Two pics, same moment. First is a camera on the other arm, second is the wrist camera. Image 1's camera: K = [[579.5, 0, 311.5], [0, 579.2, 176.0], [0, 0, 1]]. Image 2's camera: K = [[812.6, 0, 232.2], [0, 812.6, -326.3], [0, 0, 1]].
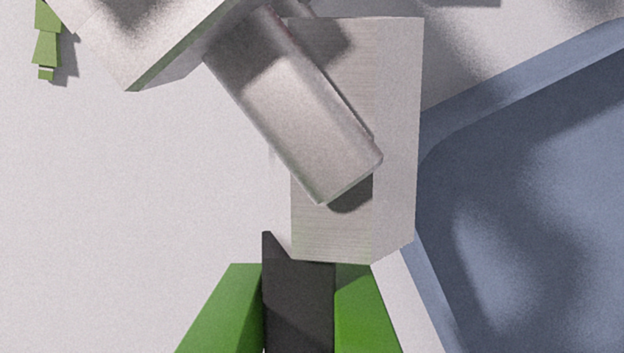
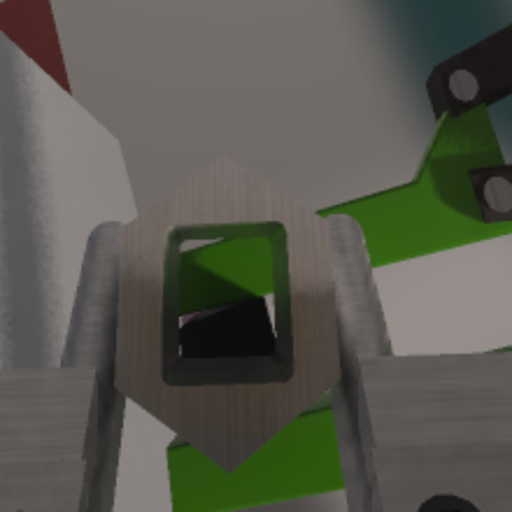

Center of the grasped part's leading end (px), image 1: x=340, y=237
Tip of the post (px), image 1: x=297, y=242
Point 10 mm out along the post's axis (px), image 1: x=296, y=189
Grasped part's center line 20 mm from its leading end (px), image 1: x=341, y=126
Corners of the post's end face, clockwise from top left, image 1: x=261, y=230, x=328, y=228, x=336, y=255, x=261, y=258
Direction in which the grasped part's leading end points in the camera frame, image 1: [0.01, 0.96, 0.28]
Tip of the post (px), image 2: x=233, y=367
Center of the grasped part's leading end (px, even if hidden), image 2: x=226, y=296
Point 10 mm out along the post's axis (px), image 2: x=234, y=374
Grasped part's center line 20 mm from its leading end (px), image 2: x=226, y=297
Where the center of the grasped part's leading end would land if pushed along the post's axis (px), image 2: x=226, y=295
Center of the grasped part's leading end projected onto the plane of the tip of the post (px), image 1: x=340, y=243
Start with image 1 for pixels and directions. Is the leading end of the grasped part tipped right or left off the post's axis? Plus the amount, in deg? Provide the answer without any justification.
0°
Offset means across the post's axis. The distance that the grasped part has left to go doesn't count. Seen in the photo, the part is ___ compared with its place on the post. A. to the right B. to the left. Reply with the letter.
A
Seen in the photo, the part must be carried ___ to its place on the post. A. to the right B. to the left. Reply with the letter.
B
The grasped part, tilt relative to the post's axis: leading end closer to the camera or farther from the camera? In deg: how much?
0°
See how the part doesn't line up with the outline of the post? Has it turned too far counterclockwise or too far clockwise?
clockwise
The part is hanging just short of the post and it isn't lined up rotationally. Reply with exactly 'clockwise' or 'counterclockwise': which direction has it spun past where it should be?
clockwise
